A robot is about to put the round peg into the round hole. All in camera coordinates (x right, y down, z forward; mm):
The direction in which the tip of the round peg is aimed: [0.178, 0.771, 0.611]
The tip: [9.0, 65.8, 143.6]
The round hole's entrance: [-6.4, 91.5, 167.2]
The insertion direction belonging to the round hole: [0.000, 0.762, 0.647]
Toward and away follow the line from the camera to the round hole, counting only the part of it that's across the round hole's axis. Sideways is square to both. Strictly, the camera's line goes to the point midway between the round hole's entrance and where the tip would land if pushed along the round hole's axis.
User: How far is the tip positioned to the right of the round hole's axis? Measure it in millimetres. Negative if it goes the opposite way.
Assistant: 15.4
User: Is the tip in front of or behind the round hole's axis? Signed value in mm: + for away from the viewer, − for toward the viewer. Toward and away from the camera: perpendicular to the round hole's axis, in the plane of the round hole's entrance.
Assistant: -1.0
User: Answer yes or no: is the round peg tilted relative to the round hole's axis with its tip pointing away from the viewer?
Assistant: no
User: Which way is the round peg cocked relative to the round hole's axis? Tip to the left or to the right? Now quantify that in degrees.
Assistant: right, 10.3°
